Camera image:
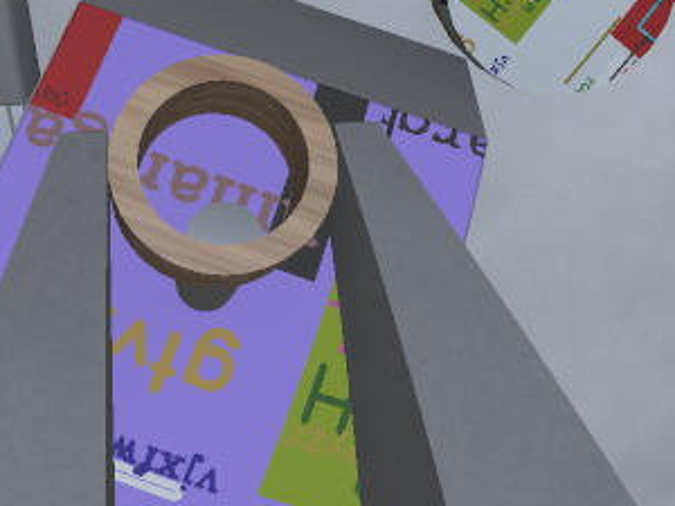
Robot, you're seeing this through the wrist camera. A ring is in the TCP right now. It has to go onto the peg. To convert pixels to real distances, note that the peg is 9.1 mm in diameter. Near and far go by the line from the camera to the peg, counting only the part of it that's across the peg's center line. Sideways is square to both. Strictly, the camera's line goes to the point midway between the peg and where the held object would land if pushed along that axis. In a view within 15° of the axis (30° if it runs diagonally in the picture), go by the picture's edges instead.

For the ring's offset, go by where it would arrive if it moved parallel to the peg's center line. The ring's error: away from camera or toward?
Away from the camera.
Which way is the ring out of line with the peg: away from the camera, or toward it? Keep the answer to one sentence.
It is out of line away from the camera.
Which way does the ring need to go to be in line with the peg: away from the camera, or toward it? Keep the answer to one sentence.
It needs to go toward the camera.
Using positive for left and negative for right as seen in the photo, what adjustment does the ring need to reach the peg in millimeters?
-3.2 mm
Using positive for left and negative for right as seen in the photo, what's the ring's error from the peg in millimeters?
+3.2 mm
